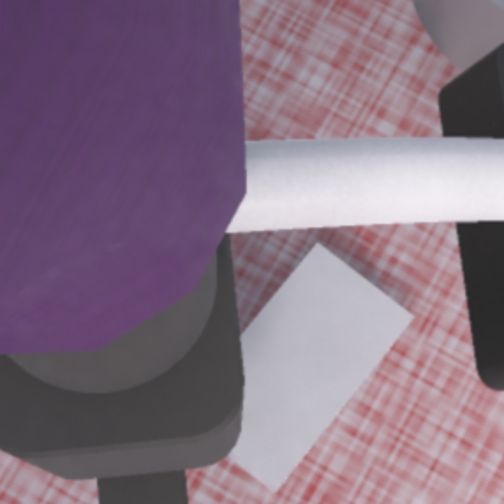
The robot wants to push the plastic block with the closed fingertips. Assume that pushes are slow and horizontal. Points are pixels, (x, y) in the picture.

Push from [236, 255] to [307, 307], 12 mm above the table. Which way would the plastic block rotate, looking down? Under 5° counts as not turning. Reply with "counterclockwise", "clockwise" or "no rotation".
clockwise

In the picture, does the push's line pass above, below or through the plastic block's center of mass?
Above it

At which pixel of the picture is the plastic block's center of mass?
[295, 369]

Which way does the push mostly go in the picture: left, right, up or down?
right
